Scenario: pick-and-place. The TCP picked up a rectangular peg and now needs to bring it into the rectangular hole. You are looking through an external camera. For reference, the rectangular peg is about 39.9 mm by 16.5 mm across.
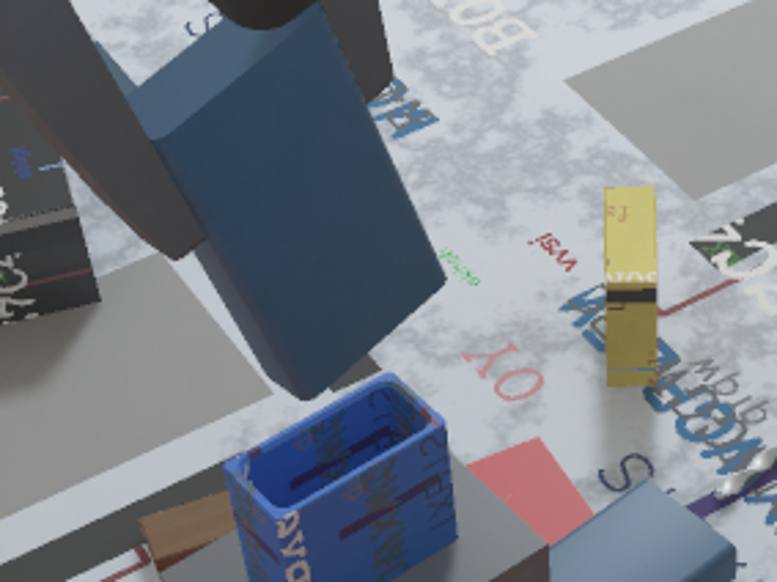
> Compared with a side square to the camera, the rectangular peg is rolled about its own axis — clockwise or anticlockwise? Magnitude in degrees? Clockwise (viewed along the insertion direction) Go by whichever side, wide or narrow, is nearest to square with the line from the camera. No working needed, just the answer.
anticlockwise, 20.3 degrees
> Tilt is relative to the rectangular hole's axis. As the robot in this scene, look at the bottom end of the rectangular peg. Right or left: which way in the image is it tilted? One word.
right
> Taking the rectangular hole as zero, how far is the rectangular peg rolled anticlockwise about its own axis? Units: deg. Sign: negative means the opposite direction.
3.9
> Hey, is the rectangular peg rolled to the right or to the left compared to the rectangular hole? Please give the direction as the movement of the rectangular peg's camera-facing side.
right
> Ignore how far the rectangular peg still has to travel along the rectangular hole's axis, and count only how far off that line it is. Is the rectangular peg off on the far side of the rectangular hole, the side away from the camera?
No
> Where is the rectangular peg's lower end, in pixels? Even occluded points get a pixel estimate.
(356, 325)
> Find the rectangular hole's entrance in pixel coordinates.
(335, 443)
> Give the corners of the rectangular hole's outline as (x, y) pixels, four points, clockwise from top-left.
(236, 465), (387, 379), (432, 421), (279, 509)
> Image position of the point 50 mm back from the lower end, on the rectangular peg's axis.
(259, 140)
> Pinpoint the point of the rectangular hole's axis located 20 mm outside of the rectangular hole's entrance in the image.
(324, 377)
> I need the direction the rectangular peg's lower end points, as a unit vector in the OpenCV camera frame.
[0.28, 0.59, 0.76]
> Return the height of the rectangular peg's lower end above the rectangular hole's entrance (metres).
0.0391 m
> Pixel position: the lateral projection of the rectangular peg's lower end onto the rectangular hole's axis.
(313, 310)
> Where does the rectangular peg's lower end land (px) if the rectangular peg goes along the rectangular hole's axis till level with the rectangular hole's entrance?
(375, 457)
